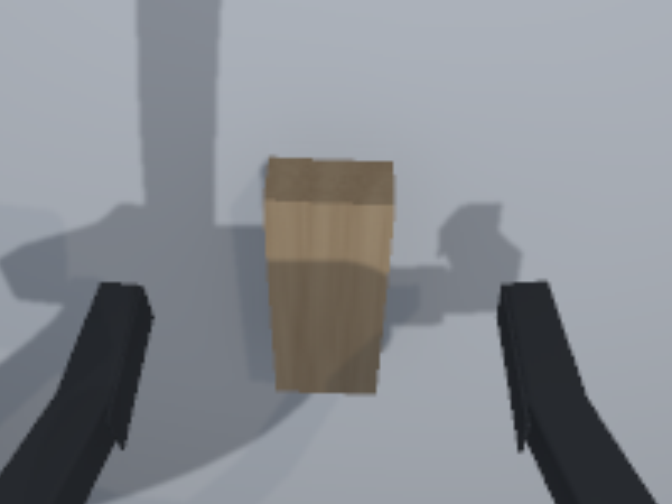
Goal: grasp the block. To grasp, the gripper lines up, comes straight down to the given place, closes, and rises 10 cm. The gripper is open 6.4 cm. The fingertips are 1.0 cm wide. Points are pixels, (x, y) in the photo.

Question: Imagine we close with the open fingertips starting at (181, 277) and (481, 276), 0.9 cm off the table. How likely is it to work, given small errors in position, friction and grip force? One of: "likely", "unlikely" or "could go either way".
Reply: likely
